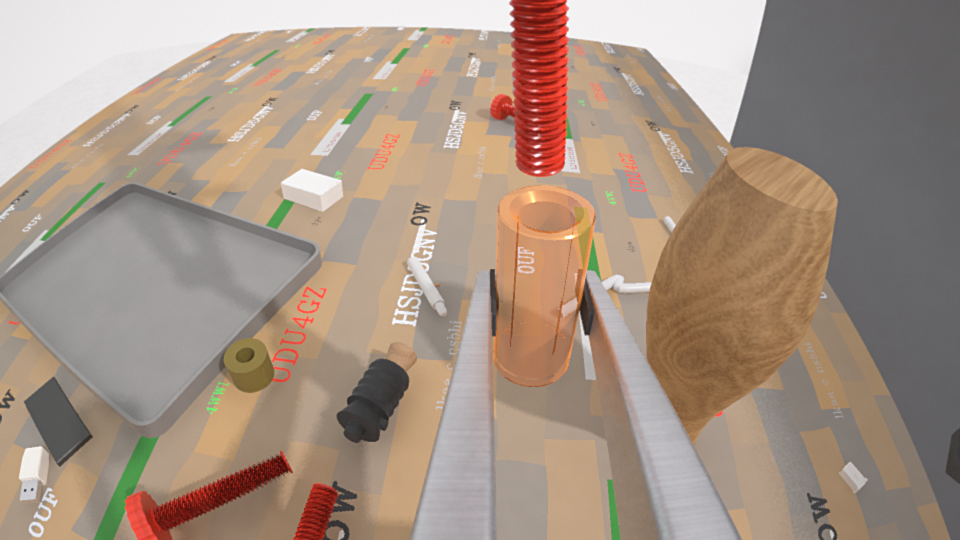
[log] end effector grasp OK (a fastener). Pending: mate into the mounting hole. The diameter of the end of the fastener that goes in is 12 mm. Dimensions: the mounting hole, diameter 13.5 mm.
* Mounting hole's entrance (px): (547, 209)

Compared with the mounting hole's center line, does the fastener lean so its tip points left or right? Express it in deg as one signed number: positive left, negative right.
-3

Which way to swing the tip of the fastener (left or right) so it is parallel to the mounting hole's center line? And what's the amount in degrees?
Left, 3 deg
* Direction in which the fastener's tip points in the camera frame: [0.07, 0.70, 0.71]

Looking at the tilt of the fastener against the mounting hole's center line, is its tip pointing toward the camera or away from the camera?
Away
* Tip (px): (540, 164)
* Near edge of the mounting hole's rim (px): (545, 225)
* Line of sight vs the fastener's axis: 57 deg
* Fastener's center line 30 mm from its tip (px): (539, 43)

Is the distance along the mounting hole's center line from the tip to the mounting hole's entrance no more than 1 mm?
No
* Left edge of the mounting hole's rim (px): (518, 206)
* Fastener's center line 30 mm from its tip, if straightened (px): (548, 39)
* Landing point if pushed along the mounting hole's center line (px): (538, 193)

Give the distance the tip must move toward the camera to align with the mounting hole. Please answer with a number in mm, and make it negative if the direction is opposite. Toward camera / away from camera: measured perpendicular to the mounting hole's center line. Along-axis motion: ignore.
+6.7

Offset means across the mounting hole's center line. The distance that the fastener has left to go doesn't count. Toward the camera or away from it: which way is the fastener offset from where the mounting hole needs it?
Away
